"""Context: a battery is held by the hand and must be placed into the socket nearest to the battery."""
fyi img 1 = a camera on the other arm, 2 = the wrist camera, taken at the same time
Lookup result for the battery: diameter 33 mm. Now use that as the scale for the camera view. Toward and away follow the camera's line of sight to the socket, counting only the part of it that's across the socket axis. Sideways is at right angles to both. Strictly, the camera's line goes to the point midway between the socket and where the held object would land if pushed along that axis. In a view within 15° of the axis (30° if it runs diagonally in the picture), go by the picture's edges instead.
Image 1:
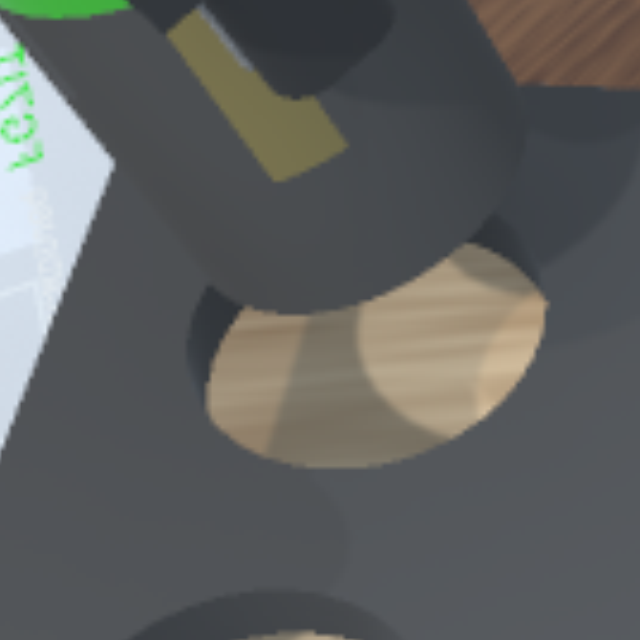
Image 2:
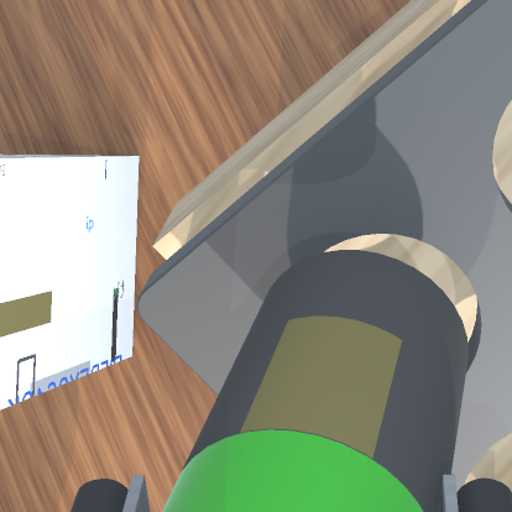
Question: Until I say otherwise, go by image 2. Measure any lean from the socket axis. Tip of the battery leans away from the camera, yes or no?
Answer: No
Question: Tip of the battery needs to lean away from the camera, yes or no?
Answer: Yes
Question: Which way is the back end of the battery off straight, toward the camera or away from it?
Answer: Away from the camera, by 9°.
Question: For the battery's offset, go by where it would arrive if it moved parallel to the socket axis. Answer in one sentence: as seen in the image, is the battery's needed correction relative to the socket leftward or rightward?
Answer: Its needed correction is rightward.
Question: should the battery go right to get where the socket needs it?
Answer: yes
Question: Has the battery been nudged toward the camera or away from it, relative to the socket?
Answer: Toward it
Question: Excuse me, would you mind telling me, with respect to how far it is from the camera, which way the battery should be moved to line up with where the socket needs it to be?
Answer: Farther from the camera
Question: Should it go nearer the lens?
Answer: No
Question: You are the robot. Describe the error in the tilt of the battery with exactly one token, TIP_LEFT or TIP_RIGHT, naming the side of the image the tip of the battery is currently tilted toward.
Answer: TIP_RIGHT
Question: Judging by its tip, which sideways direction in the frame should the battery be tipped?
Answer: Left
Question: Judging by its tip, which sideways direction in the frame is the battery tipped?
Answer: Right
